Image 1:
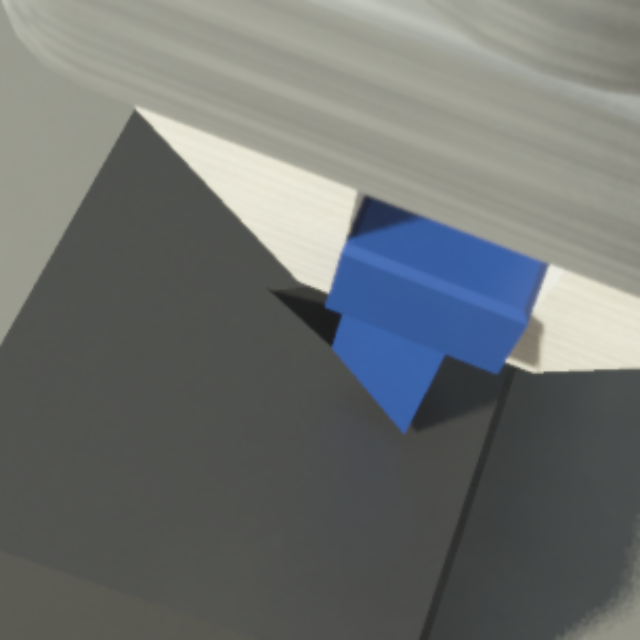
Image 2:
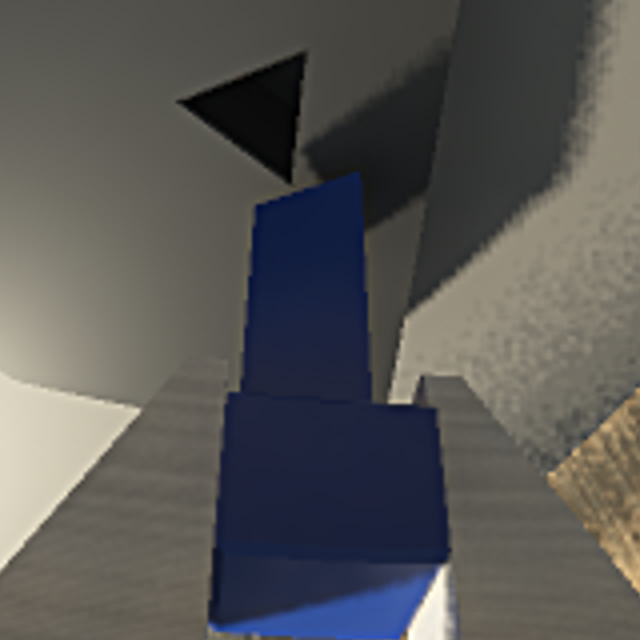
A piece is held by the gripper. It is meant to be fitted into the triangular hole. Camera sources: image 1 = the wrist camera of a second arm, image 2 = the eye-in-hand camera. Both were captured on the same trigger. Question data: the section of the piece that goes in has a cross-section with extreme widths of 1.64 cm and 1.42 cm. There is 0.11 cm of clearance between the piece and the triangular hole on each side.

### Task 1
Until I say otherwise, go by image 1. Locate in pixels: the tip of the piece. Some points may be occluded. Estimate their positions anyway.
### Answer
[391, 374]

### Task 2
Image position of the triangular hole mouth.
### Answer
[343, 310]

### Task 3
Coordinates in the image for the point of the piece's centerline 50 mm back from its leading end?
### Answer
[450, 241]

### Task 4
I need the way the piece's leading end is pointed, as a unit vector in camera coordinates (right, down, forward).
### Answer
[-0.02, 0.36, 0.93]

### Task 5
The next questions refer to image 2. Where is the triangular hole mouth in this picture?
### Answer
[258, 113]

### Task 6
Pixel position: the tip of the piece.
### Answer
[319, 206]

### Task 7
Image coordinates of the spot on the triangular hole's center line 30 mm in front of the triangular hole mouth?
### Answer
[216, 193]

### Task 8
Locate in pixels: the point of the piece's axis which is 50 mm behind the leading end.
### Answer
[319, 508]

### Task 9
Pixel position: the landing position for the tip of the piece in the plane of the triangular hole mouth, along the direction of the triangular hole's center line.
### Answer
[322, 197]

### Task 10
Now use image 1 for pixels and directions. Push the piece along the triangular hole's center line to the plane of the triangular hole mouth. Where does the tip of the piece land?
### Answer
[389, 388]

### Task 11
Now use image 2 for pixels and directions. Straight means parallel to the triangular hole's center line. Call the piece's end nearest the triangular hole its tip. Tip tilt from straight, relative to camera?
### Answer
15° toward the camera.

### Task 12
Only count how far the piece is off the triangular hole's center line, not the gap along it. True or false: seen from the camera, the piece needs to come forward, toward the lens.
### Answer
True

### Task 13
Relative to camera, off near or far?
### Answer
Far

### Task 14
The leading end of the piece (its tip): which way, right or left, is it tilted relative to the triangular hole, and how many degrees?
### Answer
Left, 11°

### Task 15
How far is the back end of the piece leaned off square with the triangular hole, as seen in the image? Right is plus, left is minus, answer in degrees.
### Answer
11°

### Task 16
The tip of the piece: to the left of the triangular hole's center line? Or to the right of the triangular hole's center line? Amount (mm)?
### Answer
Right, 13.1 mm

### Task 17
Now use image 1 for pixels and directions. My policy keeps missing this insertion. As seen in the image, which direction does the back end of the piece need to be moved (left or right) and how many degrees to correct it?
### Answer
Left, 4 degrees

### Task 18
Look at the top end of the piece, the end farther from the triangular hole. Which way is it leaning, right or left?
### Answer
Right
